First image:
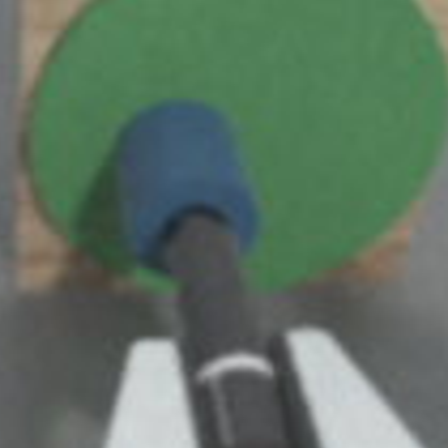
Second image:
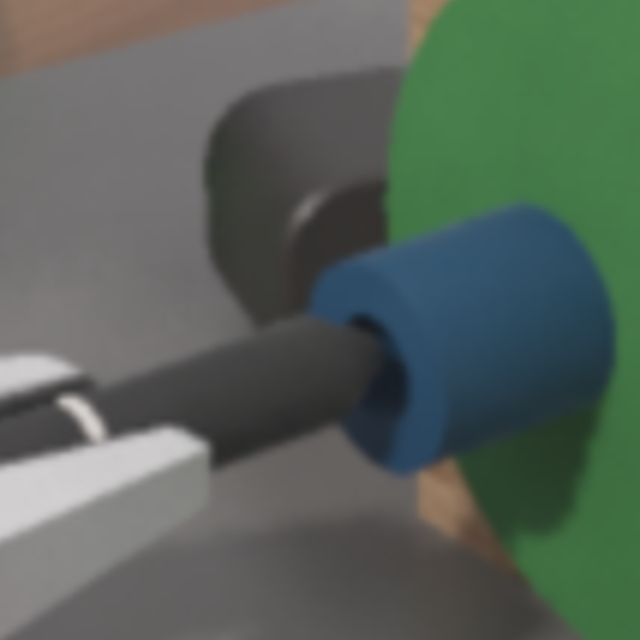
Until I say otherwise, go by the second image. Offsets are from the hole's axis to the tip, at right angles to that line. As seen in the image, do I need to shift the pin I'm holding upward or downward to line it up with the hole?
downward
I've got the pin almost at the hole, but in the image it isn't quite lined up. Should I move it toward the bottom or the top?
bottom
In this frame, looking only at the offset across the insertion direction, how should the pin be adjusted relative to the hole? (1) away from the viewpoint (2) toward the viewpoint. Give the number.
1
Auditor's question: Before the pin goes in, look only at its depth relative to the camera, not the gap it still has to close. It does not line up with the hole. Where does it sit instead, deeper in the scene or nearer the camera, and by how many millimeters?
Nearer the camera, 1.1 mm
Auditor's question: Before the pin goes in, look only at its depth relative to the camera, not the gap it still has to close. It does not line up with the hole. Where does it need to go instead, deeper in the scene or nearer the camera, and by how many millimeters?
Deeper in the scene, 1.1 mm
